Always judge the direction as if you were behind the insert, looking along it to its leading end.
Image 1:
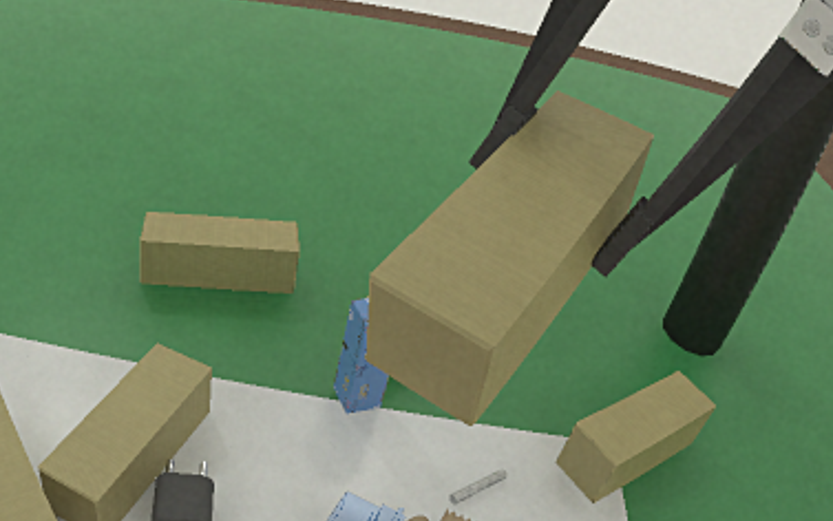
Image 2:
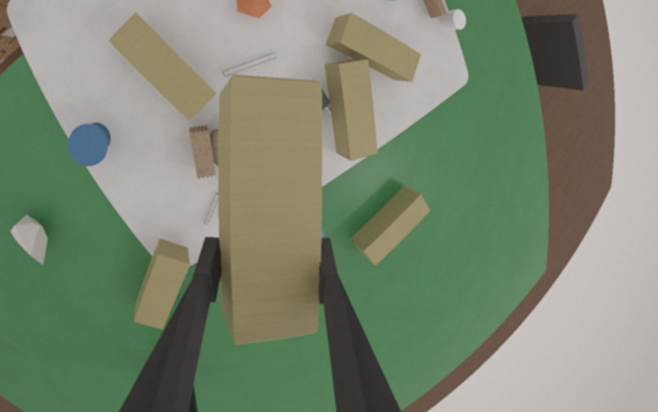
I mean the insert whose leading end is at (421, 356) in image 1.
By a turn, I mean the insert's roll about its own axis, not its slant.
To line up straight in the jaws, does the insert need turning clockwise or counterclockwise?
counterclockwise

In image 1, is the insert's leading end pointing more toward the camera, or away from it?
toward
